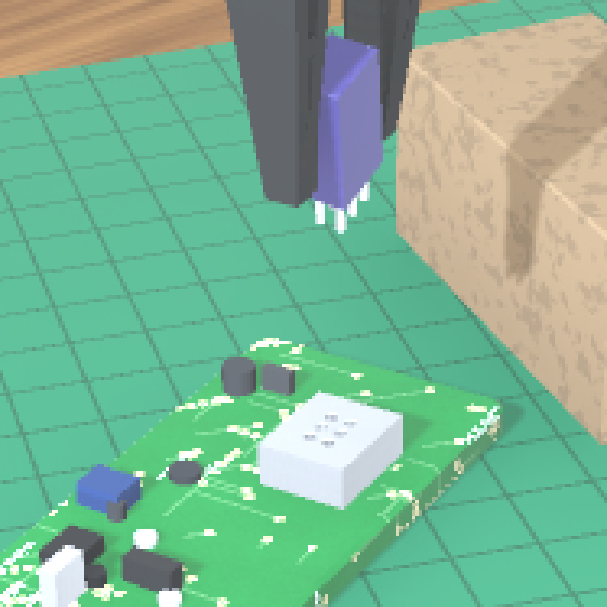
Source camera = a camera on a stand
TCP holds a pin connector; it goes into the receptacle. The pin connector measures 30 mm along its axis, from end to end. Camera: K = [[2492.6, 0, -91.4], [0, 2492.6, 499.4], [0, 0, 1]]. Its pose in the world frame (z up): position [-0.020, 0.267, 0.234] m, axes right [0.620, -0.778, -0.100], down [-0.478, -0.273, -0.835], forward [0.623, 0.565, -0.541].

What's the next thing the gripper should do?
Swing the pin connector's top 2° right and 19° farther from the camera, pivoting on its tip. Move the pin connector 2 mm left and 7 mm farther from the camera. Then push it straight in.
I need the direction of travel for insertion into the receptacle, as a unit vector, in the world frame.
[0.00, 0.00, -1.00]
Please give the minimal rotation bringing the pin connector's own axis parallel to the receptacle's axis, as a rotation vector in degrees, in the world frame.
[-8, 18, 0]
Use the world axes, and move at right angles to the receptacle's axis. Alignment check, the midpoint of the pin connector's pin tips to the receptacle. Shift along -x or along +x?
+x
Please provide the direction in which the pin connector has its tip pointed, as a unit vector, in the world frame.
[0.30, 0.13, -0.94]
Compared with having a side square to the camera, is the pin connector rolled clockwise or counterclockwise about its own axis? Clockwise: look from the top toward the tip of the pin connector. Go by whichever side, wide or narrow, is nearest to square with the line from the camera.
Clockwise
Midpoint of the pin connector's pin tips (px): (342, 209)
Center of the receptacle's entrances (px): (330, 429)
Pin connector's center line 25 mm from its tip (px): (335, 89)
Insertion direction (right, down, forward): [0.10, 0.84, 0.54]
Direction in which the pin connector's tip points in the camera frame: [0.18, 0.61, 0.77]
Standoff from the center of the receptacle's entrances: 44 mm
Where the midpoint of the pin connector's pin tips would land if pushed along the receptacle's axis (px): (344, 452)
